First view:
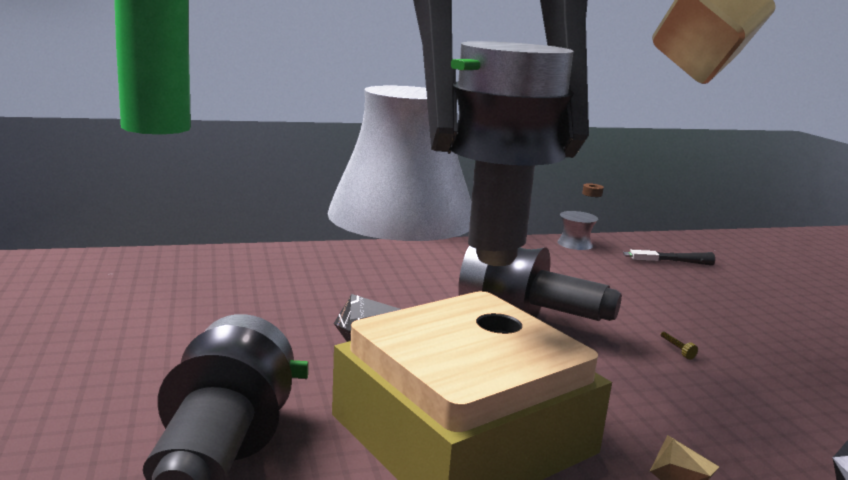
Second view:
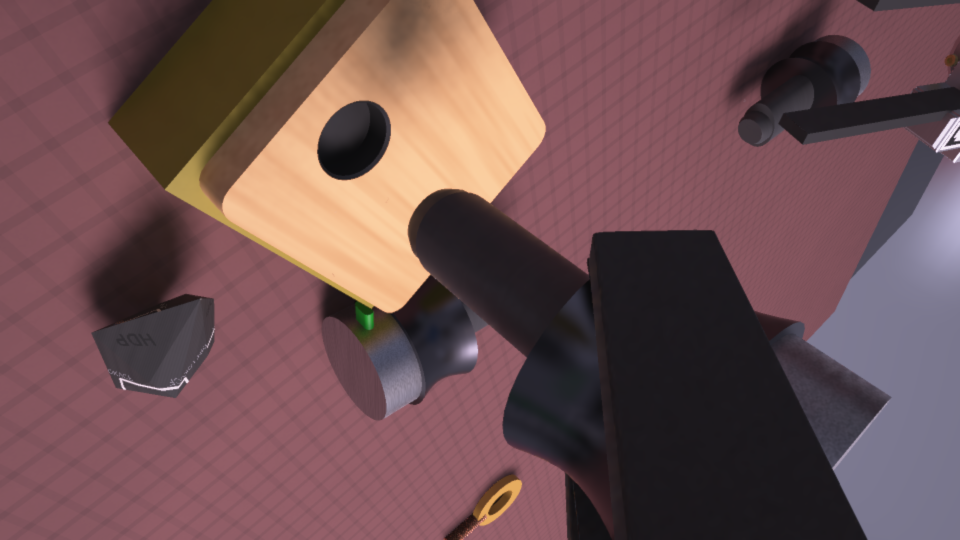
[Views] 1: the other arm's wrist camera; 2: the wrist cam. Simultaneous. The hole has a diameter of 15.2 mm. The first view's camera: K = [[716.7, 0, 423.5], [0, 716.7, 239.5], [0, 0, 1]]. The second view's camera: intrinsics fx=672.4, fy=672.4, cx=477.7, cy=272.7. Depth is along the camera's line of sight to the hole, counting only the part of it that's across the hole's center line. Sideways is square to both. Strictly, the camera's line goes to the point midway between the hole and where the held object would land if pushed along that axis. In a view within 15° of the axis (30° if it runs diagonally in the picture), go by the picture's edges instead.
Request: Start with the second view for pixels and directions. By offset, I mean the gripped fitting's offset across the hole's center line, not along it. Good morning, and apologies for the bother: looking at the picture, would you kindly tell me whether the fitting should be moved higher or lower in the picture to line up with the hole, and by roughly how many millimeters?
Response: Higher, by 2.0 mm
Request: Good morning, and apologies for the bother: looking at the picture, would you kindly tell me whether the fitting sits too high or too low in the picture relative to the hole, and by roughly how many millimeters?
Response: Too low, by 2.0 mm
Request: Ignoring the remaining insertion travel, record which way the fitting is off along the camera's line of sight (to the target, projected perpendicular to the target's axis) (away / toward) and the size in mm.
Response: Away, 3.1 mm
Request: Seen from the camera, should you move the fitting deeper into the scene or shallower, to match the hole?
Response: Shallower
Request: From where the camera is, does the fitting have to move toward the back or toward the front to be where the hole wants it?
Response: front
